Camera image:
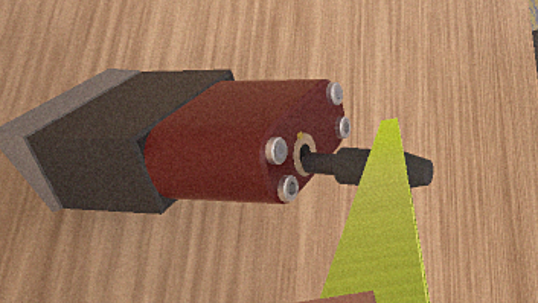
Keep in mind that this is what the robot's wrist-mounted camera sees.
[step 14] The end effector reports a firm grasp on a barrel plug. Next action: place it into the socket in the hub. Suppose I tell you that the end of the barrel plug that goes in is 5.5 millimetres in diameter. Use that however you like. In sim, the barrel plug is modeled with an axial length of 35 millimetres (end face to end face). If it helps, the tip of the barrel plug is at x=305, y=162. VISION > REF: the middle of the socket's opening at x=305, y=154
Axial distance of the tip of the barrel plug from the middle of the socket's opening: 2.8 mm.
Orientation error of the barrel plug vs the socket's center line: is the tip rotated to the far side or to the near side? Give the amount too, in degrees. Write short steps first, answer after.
Tip at x=305, y=162
30 mm back along its center line: x=411, y=171
If it were straight, that would be at x=413, y=165
The difference has a component of 2.0 px to the near side
At about 1.48 px/mm, that's 2.0 / 1.48 = 1.4 mm
Its tail end leans asin(1.4 / 30) = 3° that way, so its tip points to the far side
Final answer: 3 degrees to the far side
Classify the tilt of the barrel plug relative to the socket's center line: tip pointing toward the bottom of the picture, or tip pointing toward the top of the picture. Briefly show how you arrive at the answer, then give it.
Tip at x=305, y=162
30 mm back along its center line: x=411, y=171
If it were straight, that would be at x=413, y=165
The difference has a component of 5.9 px toward the bottom of the picture
At about 4.08 px/mm, that's 5.9 / 4.08 = 1.4 mm
Its tail end leans asin(1.4 / 30) = 3° that way, so its tip points toward the top of the picture
Final answer: up
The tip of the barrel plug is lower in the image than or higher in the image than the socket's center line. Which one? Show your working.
Tip at x=305, y=162, socket at x=305, y=154
Gap along the axis ≈ 2.8 mm
Pushed straight in, it lands at x=296, y=162
Its miss has a component of 7.7 px toward the bottom of the picture
Scale that way ≈ 3.77 px/mm
Offset = 7.7 / 3.77 = 2.0 mm
Final answer: lower
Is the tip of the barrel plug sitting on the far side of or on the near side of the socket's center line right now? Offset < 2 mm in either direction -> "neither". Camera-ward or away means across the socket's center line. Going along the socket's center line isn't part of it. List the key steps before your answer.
Tip at x=305, y=162, socket at x=305, y=154
Gap along the axis ≈ 2.8 mm
Pushed straight in, it lands at x=296, y=162
Its miss has a component of 8.4 px to the near side
Scale that way ≈ 2.01 px/mm
Offset = 8.4 / 2.01 = 4.2 mm
Final answer: near side
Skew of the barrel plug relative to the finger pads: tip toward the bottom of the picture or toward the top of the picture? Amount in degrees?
2 degrees up
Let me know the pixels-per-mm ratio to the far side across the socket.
2.0
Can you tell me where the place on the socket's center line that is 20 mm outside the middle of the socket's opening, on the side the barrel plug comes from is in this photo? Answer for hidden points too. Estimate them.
x=373, y=156
